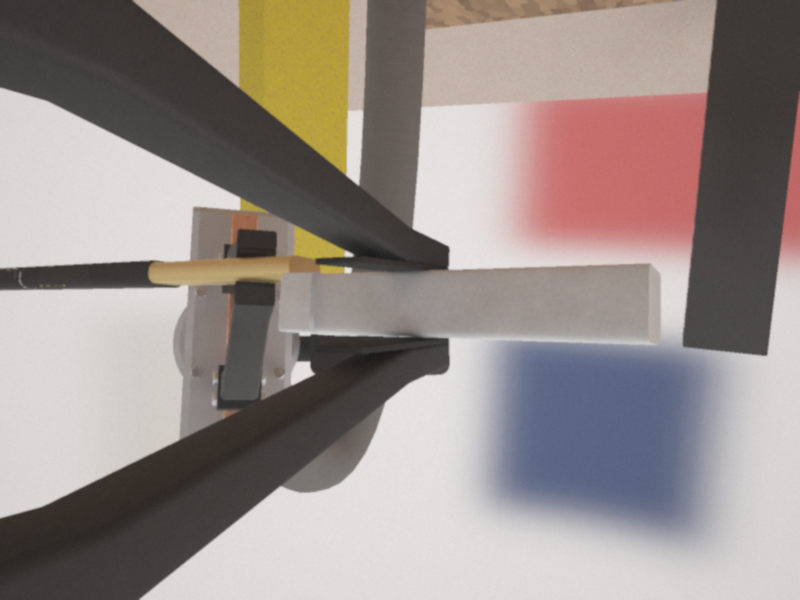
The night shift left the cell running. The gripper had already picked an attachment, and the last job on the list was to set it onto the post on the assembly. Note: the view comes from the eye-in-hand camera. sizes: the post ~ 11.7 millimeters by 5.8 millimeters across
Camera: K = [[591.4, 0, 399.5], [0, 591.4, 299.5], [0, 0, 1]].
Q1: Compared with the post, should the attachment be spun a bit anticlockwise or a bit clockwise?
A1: anticlockwise
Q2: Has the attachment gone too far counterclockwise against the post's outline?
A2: No
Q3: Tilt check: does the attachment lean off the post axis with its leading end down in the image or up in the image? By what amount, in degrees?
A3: 0°
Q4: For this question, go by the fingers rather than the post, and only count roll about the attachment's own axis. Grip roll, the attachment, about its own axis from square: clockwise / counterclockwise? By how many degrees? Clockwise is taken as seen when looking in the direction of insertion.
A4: Clockwise, 5°
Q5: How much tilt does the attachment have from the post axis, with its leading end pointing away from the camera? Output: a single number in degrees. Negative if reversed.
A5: 0
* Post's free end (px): [305, 269]
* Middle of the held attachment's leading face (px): [306, 305]
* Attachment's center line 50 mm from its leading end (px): [509, 305]
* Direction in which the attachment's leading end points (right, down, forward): [-0.86, 0.00, 0.50]
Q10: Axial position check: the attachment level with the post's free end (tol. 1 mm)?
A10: Yes
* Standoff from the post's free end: 1 mm
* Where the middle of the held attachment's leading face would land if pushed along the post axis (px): [304, 305]
